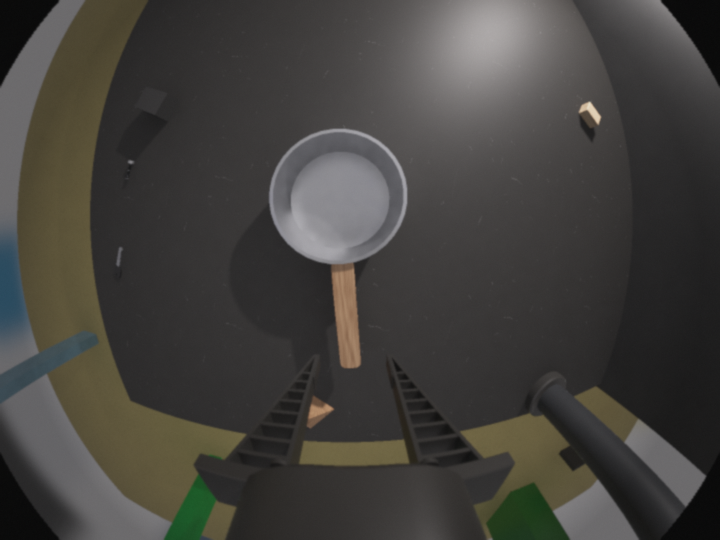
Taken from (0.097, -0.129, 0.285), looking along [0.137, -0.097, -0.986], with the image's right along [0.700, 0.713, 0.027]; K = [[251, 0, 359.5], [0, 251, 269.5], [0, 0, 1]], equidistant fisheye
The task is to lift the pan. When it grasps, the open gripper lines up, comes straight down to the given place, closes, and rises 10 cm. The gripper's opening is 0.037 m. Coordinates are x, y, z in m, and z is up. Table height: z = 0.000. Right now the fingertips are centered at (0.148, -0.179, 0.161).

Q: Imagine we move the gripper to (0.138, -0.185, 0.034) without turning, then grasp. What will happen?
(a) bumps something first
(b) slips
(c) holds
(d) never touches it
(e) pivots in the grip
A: e

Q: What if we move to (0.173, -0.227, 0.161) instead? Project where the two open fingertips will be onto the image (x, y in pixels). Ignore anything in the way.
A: (301, 423) and (357, 425)

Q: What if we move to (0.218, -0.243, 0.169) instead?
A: (334, 470) and (385, 469)

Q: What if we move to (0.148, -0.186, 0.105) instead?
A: (323, 329) and (371, 329)

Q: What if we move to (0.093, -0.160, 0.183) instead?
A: (253, 274) and (338, 274)

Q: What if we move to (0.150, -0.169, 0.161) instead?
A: (336, 352) and (402, 351)

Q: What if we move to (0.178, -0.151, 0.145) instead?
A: (390, 348) and (446, 345)

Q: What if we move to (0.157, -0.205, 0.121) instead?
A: (312, 361) and (362, 362)

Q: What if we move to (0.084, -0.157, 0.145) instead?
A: (271, 248) and (334, 247)
